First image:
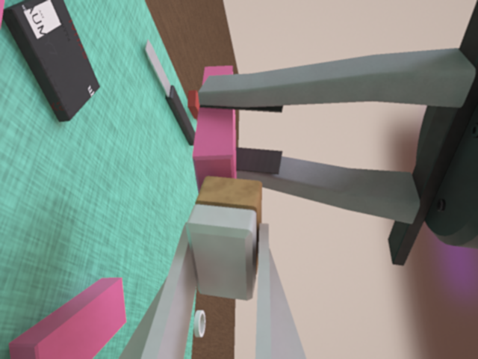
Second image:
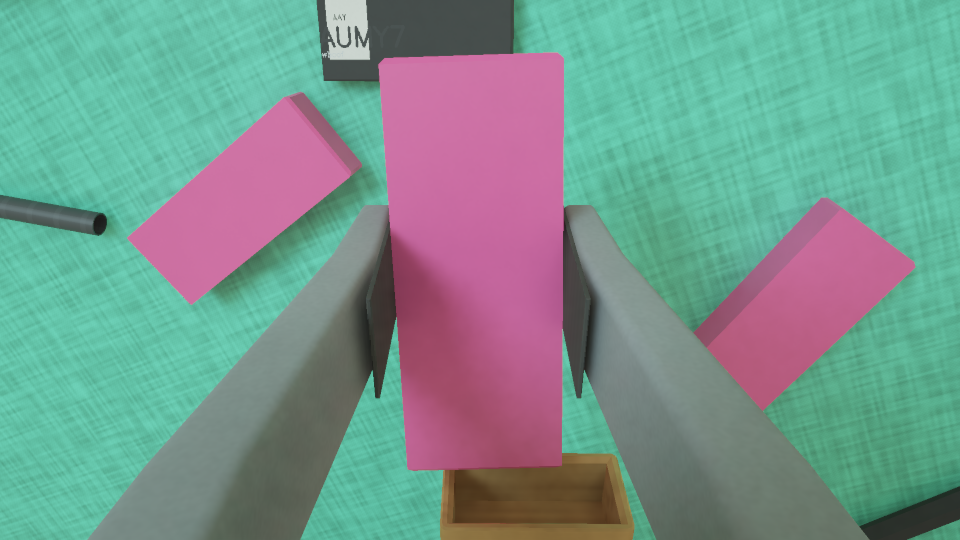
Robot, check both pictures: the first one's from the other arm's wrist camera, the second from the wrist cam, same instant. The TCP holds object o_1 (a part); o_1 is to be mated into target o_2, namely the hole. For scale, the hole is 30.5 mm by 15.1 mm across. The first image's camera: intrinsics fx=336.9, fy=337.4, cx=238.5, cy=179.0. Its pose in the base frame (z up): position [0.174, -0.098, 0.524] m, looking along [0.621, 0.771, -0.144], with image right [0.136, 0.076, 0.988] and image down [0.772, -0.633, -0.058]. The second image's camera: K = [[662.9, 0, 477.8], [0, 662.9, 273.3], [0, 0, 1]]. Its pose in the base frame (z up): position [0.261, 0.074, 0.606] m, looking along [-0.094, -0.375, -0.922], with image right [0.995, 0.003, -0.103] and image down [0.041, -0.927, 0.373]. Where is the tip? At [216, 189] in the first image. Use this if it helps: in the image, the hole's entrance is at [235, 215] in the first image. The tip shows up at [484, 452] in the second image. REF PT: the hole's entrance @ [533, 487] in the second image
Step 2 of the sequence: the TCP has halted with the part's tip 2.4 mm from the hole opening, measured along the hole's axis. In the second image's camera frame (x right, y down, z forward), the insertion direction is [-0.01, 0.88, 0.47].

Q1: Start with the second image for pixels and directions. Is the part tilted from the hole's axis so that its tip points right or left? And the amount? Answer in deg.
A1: Right, 3°

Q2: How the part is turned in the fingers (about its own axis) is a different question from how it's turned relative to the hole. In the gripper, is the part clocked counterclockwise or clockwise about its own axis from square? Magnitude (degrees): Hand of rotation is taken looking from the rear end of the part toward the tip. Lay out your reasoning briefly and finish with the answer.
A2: Across its tip, its midline runs from [416, 453] to [553, 450]
Square in the fingers, that would run from [416, 454] to [553, 450]
So it's rolled about 0°
Answer: 0°

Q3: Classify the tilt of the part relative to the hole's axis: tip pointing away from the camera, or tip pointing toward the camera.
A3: Toward

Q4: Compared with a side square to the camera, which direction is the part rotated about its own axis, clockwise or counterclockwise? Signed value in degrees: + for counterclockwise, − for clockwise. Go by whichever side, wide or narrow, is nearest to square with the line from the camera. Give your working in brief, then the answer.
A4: Across its tip, its midline runs from [416, 453] to [553, 450]
Square to the camera, that would run from [416, 454] to [553, 449]
So it's rolled about 1° clockwise
Answer: -1

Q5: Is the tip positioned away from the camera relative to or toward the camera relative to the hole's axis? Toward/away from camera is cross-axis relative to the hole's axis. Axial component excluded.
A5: Away

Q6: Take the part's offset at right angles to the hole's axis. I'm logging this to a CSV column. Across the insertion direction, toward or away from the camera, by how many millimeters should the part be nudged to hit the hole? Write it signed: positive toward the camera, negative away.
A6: 6.3

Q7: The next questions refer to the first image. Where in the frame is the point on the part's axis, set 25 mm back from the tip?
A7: [218, 148]

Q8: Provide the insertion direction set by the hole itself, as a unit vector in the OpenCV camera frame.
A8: [-0.18, 0.62, -0.76]

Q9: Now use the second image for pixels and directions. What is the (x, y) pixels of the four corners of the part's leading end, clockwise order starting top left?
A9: [418, 438], [550, 435], [556, 467], [413, 470]

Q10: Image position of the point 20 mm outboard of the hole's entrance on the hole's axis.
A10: [539, 405]

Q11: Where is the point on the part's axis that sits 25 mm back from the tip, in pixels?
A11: [480, 334]

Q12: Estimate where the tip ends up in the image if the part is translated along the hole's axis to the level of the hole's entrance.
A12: [484, 461]

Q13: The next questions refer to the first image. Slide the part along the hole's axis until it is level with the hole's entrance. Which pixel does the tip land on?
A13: [214, 193]

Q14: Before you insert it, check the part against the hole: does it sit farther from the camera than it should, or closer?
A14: Closer

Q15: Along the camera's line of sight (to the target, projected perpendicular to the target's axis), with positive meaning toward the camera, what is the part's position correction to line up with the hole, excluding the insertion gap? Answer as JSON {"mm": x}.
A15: {"mm": -7.1}

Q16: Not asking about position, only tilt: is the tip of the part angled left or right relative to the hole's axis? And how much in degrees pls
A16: Right, 12°

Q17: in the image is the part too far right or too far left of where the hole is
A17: too far left

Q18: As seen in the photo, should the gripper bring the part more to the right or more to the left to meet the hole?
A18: It should bring it more to the right.
